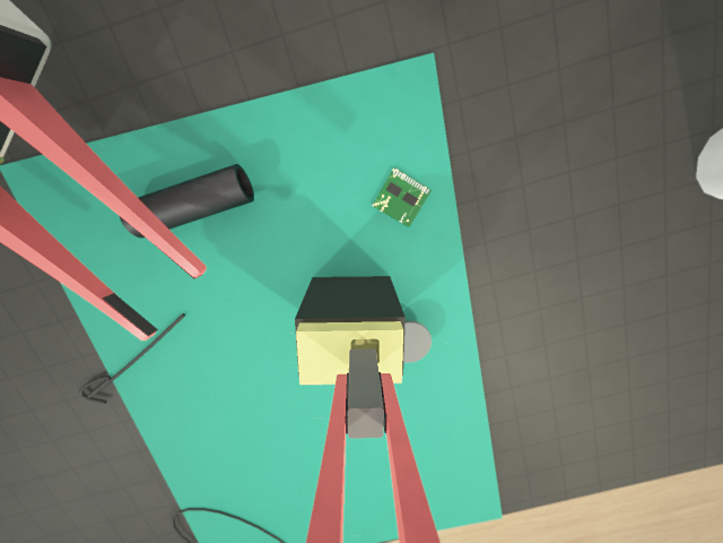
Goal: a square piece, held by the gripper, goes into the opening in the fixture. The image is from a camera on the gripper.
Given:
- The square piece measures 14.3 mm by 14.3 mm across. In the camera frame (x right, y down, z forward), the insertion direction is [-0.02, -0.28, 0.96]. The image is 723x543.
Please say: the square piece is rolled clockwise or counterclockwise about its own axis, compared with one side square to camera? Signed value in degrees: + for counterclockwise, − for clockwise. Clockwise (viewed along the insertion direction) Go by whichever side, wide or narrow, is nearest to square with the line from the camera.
-2

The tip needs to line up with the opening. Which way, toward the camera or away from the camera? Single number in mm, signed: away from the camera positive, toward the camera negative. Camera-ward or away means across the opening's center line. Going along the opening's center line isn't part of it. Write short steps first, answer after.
Tip at [362, 360], opening at [365, 352]
Gap along the axis ≈ 3.4 mm
Pushed straight in, it lands at [362, 357]
Its miss has a component of 5.1 px away from the camera
Scale that way ≈ 1.64 px/mm
Offset = 5.1 / 1.64 = 3.1 mm
Final answer: -3.1

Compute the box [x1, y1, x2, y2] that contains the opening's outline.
[350, 338, 379, 364]

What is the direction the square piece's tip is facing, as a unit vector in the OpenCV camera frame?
[-0.02, -0.28, 0.96]

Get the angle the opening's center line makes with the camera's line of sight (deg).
31

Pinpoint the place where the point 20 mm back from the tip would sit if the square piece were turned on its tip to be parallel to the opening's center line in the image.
[363, 384]

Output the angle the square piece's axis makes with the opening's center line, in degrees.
0
